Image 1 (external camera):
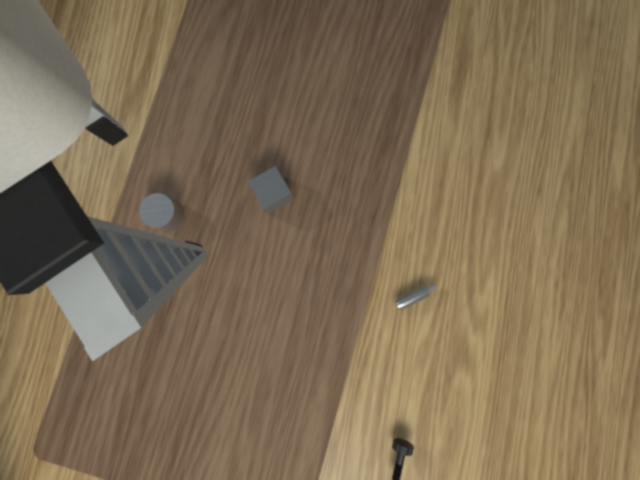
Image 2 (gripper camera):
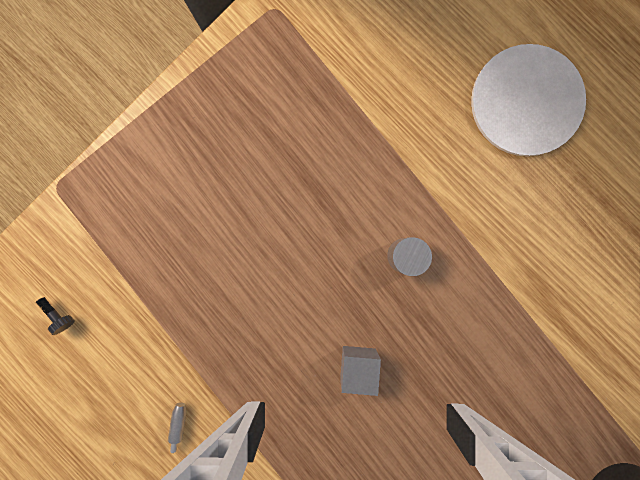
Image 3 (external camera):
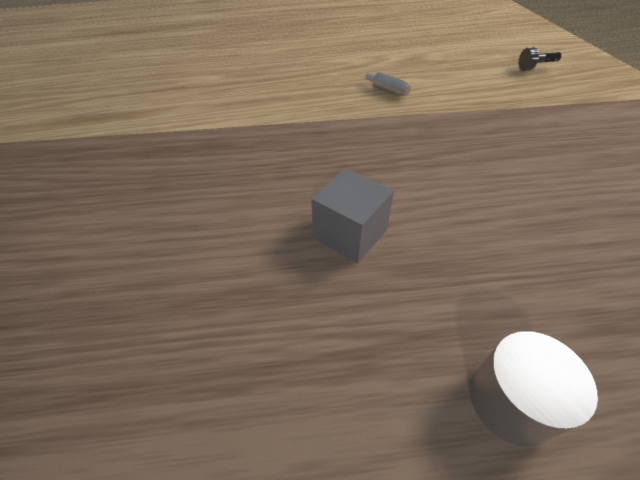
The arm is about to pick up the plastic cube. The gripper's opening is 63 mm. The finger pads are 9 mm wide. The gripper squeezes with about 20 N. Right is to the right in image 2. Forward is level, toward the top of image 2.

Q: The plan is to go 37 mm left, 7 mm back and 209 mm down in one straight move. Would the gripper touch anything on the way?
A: Yes
